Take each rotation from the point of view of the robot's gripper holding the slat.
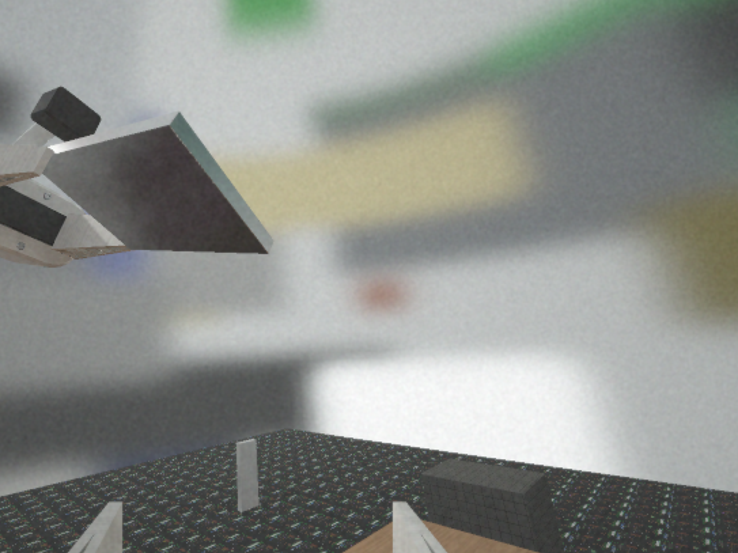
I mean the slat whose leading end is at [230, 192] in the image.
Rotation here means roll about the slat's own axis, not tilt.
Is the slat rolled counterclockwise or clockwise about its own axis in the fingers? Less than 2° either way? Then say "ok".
counterclockwise
